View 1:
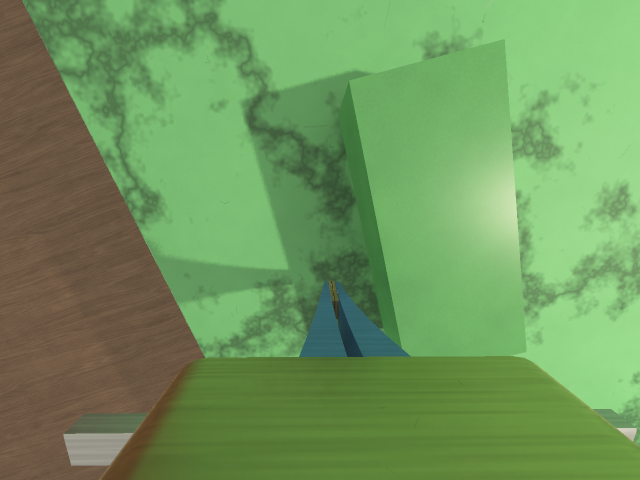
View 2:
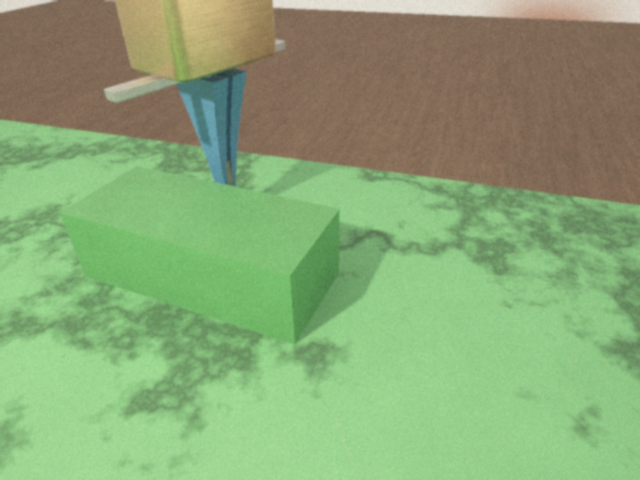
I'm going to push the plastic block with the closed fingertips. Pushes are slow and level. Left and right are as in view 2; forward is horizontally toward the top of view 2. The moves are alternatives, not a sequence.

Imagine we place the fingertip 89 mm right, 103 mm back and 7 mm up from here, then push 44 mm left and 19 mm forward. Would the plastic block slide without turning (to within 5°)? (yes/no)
yes

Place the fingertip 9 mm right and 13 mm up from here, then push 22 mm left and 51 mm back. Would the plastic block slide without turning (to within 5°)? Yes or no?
No

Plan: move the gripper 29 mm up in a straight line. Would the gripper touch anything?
No.

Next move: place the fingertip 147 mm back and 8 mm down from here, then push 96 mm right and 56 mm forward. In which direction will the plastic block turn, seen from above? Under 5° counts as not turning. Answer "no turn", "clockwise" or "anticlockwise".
anticlockwise

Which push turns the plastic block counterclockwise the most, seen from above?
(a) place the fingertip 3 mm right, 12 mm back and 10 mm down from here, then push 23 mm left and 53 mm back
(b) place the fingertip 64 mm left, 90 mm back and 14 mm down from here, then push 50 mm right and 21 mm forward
(a)

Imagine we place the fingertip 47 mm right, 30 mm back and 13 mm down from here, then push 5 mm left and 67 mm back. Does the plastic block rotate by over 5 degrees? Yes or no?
Yes
